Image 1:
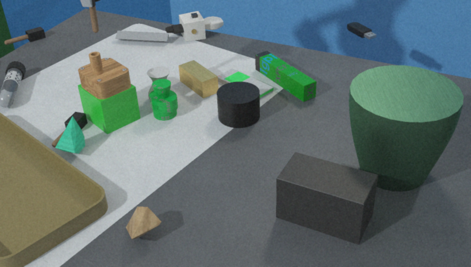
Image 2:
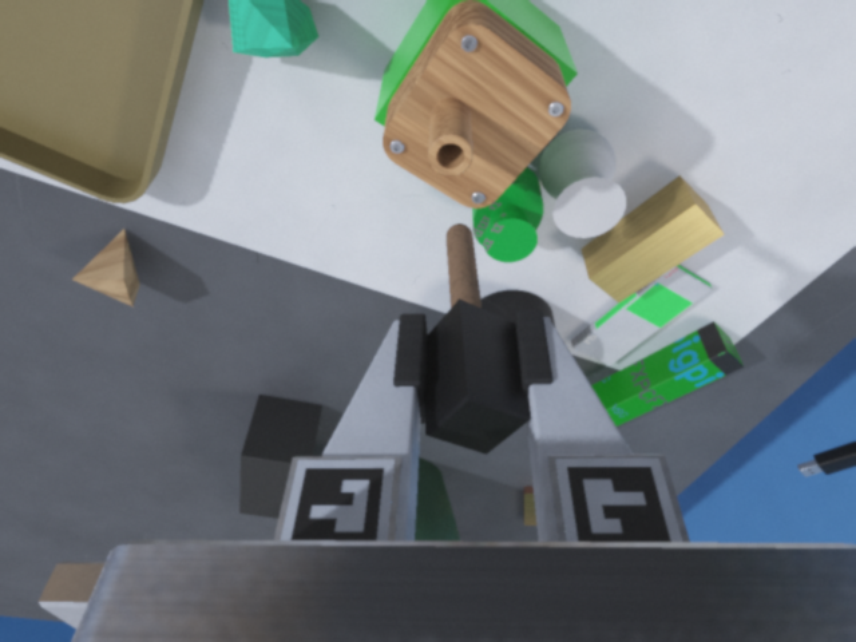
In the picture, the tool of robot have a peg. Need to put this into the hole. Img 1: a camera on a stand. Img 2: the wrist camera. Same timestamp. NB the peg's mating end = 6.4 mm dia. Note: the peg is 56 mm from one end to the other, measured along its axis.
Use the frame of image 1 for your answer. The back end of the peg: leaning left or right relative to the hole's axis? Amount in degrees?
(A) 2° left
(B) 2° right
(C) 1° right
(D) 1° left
B
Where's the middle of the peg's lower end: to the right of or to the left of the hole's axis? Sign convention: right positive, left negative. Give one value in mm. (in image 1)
6.0
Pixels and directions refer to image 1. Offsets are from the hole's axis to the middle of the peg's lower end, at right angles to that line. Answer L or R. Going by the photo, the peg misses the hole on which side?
R
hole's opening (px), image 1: [94, 53]
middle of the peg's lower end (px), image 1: [96, 32]
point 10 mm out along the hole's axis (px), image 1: [92, 45]
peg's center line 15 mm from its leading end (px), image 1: [93, 18]
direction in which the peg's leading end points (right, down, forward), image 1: [0.01, 0.84, 0.54]
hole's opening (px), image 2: [450, 156]
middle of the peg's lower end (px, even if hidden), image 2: [458, 229]
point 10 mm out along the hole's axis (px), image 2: [450, 177]
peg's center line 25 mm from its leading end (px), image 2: [465, 302]
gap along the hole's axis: 23.6 mm
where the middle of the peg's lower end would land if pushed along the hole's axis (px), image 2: [457, 176]
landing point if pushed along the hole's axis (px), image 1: [100, 53]
